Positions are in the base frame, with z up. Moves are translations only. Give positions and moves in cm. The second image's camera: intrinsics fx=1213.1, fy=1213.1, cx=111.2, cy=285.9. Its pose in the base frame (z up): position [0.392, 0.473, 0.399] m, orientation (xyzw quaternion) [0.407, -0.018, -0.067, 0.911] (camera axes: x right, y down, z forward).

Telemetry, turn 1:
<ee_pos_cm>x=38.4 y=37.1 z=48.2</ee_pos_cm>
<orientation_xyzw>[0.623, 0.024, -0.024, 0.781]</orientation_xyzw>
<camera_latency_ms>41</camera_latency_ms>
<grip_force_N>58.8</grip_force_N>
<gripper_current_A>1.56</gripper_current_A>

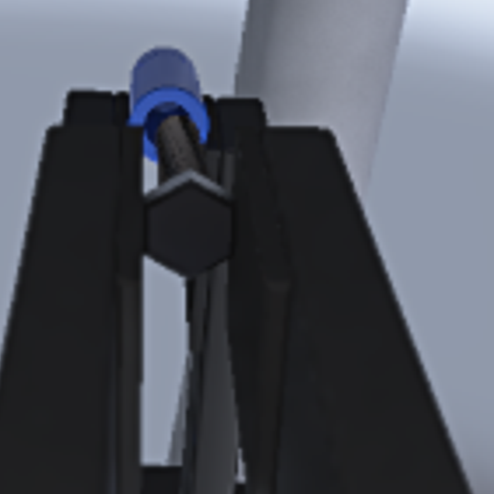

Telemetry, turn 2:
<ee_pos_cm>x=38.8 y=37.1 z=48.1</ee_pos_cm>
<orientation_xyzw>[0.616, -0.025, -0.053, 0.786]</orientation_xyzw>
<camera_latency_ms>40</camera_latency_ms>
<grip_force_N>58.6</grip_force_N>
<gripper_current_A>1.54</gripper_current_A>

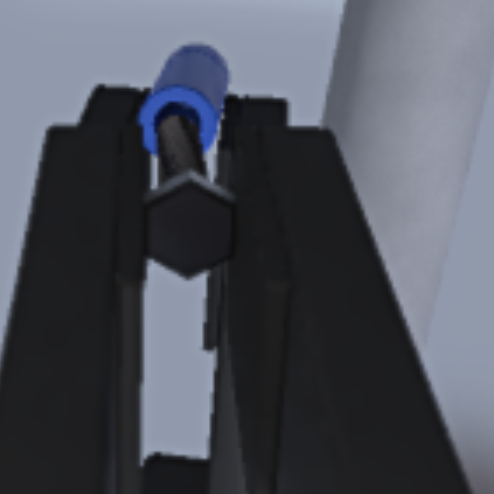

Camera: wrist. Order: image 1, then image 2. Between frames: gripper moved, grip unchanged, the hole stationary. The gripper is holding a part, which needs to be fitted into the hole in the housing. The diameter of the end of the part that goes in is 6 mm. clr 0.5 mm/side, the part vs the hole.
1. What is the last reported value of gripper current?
1.54 A
